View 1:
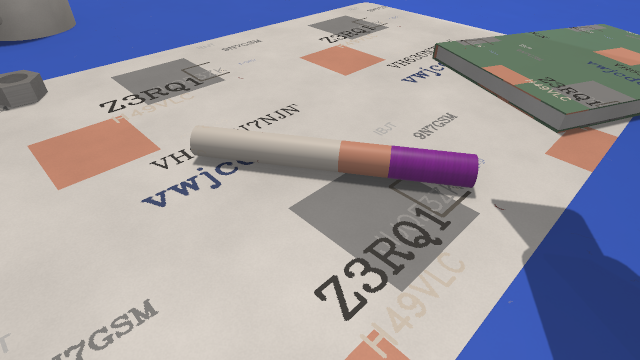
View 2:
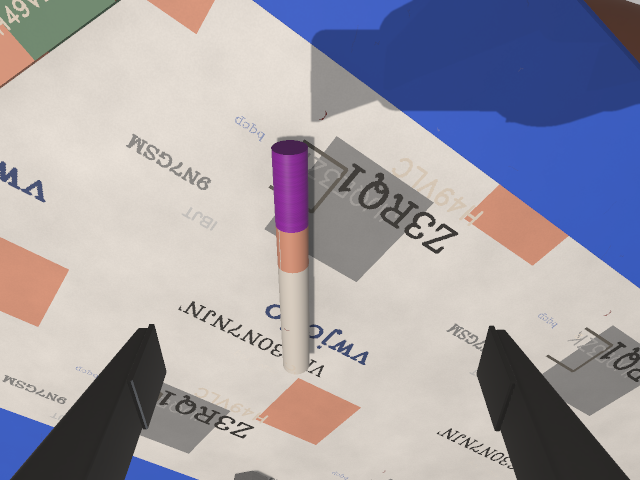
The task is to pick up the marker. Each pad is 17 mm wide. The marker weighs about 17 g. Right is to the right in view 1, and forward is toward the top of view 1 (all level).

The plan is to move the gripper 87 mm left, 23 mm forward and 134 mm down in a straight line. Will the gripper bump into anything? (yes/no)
yes
